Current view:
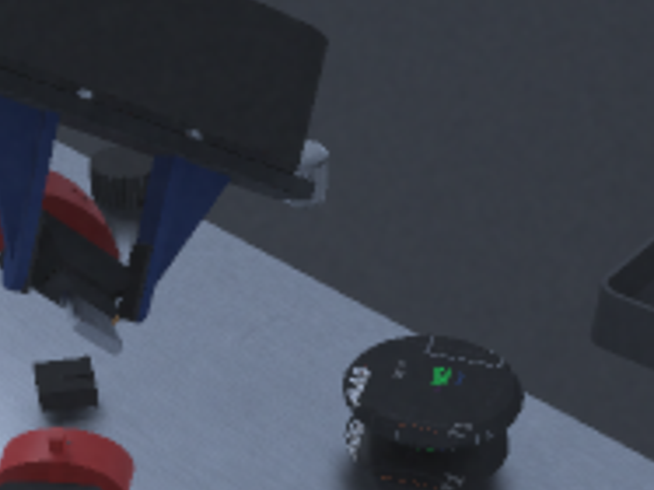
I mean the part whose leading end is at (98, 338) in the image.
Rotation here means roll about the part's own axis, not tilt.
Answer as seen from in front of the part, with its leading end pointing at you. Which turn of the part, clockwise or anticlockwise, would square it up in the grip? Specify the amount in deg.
17° anticlockwise

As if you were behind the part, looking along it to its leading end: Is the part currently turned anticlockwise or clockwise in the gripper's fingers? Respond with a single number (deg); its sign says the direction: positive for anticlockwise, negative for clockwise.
17

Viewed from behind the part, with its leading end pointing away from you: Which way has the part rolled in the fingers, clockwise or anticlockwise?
Anticlockwise

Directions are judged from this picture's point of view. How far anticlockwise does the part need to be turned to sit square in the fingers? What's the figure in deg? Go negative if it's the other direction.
17
